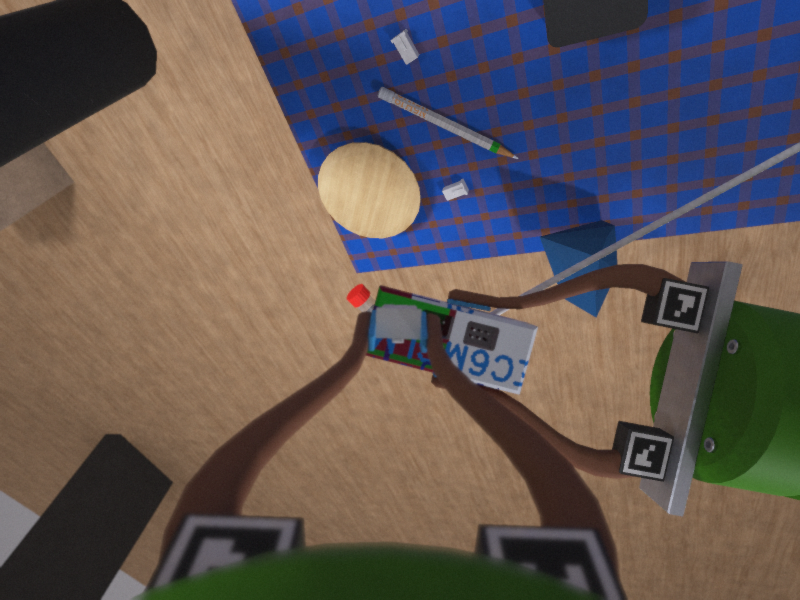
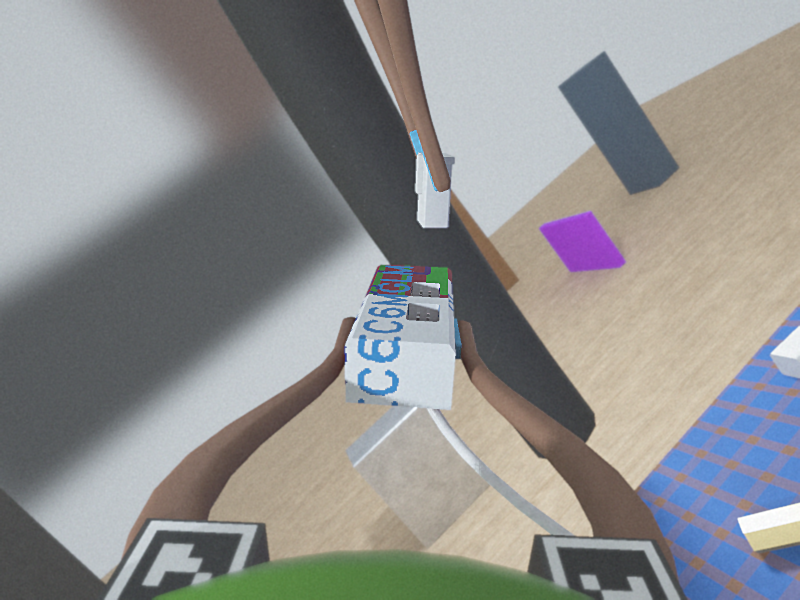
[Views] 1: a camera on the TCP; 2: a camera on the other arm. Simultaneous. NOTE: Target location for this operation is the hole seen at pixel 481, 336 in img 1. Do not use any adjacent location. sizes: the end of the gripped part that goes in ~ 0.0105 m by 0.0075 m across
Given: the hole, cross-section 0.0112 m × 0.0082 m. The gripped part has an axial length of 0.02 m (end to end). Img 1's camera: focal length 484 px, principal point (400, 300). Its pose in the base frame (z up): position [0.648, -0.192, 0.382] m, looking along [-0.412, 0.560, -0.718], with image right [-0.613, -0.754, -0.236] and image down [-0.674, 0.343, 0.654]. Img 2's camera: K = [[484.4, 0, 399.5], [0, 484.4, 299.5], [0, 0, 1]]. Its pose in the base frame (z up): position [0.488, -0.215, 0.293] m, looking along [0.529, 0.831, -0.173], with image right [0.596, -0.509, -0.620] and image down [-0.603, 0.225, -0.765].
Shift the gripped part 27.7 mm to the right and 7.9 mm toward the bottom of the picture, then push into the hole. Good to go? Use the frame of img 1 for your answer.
Not yet. Twist the gripped part 12° clockwise, as seen from its rear end. Then make that move, and guide it straight in.
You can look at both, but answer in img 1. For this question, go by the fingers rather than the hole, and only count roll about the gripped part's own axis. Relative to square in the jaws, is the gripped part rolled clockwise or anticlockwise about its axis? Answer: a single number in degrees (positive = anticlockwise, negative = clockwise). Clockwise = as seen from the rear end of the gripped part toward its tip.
0
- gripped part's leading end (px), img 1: (399, 317)
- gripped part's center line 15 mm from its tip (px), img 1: (398, 321)
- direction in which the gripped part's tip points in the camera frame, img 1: [0.01, -0.05, 1.00]
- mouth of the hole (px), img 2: (423, 311)
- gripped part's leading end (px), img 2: (432, 224)
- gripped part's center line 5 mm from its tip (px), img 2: (433, 207)
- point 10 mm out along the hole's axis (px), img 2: (425, 274)
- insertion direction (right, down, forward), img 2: [-0.03, 0.93, 0.38]
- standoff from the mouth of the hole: 15.7 mm
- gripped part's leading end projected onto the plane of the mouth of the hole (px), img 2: (429, 274)
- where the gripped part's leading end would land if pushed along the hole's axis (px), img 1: (399, 312)
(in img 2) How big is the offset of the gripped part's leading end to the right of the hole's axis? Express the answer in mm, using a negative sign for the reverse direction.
1.2
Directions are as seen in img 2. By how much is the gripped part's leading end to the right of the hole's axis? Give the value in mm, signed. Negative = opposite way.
1.2
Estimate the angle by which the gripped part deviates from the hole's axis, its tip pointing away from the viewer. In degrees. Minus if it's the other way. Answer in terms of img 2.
-1
